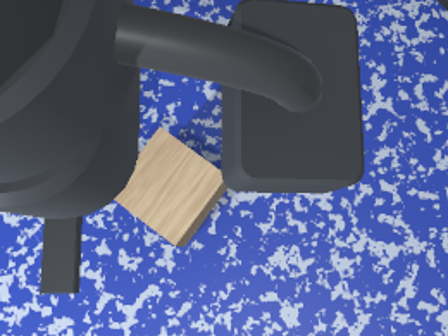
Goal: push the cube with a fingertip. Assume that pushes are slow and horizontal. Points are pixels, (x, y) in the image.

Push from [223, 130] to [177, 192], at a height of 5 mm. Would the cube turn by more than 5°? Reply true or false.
false
